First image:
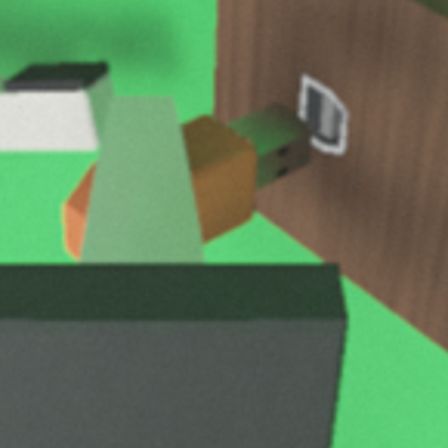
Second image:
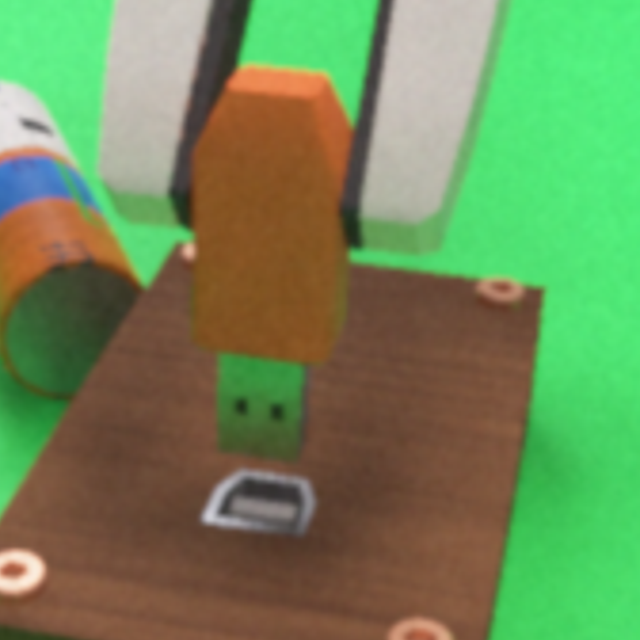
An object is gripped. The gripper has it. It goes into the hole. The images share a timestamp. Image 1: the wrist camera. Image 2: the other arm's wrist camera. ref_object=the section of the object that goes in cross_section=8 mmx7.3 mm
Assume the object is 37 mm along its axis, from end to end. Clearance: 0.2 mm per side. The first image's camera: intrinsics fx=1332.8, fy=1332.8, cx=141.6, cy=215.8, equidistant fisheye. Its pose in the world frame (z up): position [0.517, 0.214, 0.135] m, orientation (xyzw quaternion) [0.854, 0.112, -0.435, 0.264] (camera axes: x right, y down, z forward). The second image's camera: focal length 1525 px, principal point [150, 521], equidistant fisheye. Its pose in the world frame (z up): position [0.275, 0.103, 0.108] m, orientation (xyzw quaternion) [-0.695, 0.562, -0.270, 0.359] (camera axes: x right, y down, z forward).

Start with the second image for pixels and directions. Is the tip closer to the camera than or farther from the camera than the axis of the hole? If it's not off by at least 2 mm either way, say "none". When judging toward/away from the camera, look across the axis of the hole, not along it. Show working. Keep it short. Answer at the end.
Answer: The second image: tip at [265, 440], hole at [263, 501]
The first image: tip at [294, 135], hole at [323, 118]
Let g be the gap along the axis, d the offset away from the second image's camera, and s the offset to the right in the second image
s ≈ 0.0 mm
In the second image it looks 6.1 mm out along the axis: 0.81 g + 0.59 d = 6.1
In the first image it looks 4.6 mm out along the axis: 0.79 g - 0.53 d + 0.3 s = 4.6
Solving: g = 6.6 mm, d = 1.2 mm
So: none
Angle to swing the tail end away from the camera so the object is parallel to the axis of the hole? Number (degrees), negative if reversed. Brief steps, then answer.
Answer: Tip at [265, 440]
30 mm back along its center line: [276, 154]
If it were straight, that would be at [268, 157]
The difference has a component of 2.8 px farther from the camera
At about 4.37 px/mm, that's 2.8 / 4.37 = 0.6 mm
Its tail end leans asin(0.6 / 30) = 1° that way, so its tip points closer to the camera
So: -1
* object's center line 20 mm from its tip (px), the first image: [184, 188]
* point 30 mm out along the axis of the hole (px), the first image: [156, 190]
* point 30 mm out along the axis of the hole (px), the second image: [267, 230]
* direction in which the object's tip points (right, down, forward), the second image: [0.00, 0.81, 0.58]
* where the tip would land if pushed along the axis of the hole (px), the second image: [264, 494]
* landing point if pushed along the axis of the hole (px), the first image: [328, 120]
